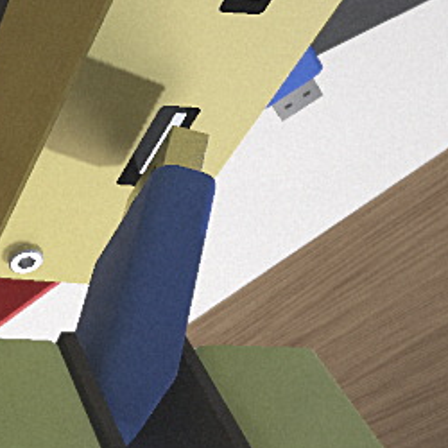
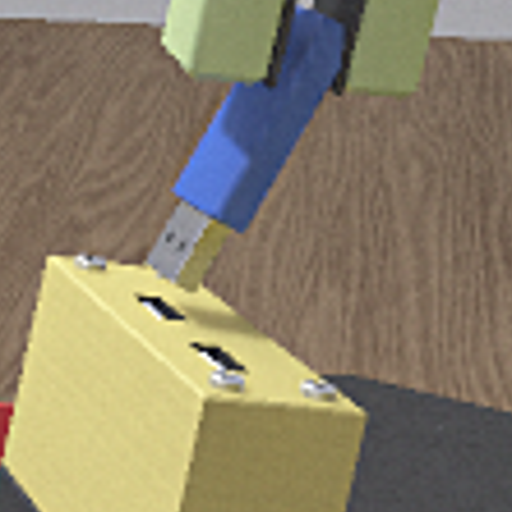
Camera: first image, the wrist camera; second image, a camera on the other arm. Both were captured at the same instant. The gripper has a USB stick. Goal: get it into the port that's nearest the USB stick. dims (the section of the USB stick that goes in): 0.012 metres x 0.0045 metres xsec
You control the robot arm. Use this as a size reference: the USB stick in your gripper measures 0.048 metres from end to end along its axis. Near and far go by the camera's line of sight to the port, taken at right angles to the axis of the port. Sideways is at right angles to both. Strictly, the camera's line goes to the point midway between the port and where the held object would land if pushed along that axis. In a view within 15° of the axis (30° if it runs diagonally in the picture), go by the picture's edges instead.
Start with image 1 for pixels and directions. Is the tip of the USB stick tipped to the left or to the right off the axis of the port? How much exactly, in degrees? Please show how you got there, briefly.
Tip at (166, 167)
30 mm back along its center line: (125, 328)
If it were straight, that would be at (223, 344)
The difference has a component of 86.9 px to the left
At about 10.46 px/mm, that's 86.9 / 10.46 = 8.3 mm
Its rear end leans asin(8.3 / 30) = 16° that way, so its tip points to the right
Answer: 16° right

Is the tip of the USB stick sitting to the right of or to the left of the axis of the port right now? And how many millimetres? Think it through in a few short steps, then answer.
Tip at (166, 167), port at (156, 148)
Gap along the axis ≈ 4.9 mm
Pushed straight in, it lands at (158, 143)
Its miss has a component of 3.7 px to the right
Scale that way ≈ 9.07 px/mm
Offset = 3.7 / 9.07 = 0.4 mm
Answer: 0.4 mm right
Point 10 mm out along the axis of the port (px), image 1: (172, 198)
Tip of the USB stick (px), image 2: (168, 279)
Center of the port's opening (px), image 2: (160, 307)
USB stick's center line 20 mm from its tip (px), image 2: (232, 169)
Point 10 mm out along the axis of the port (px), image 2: (173, 246)
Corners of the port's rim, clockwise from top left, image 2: (131, 294), (160, 297), (189, 321), (159, 318)
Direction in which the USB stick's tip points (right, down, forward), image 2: [-0.50, 0.86, -0.11]
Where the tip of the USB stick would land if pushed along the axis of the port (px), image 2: (162, 309)

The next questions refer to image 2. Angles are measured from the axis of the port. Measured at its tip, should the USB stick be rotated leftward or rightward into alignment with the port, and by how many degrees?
Rightward, 18°

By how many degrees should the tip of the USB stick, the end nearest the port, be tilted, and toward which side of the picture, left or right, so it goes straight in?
18° to the right
